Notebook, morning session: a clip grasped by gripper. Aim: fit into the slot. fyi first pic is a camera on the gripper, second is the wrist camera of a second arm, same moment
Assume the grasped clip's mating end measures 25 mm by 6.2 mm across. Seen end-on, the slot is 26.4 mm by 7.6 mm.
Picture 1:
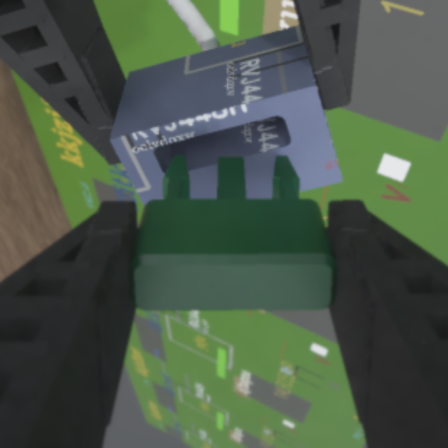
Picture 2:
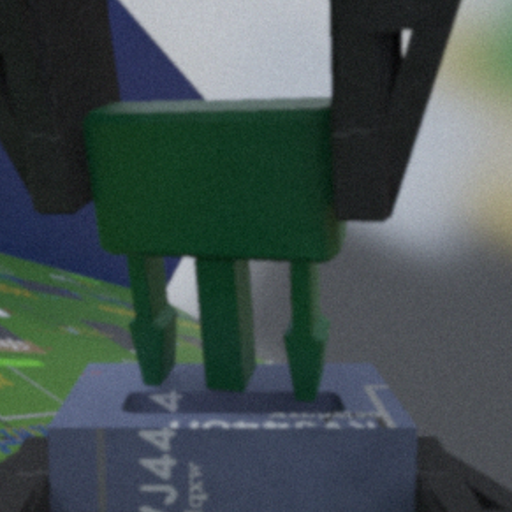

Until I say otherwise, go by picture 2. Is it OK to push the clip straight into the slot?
No. Tilt the clip's back end 4.1 degrees right and 13.0 degrees away from the camera, pivoting on its leading end. Twist it 17.5 degrees counterclockwise, as seen from its back end. Shift the clip 5.4 mm toward the camera. Then guide it straight in.
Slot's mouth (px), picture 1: (222, 146)
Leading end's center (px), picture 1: (230, 169)
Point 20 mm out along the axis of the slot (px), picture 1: (221, 223)
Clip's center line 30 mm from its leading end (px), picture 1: (232, 264)
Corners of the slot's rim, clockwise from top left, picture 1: (151, 147), (283, 114), (293, 144), (164, 176)
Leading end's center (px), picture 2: (232, 380)
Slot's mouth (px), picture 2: (233, 401)
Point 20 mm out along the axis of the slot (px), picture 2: (233, 237)
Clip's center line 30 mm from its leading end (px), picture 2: (213, 150)
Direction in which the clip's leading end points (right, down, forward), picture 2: [0.07, 0.93, 0.36]
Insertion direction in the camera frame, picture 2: [0.00, 0.99, 0.15]
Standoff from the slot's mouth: 0.9 mm
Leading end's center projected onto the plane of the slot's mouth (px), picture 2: (232, 387)
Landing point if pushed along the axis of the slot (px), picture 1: (230, 166)
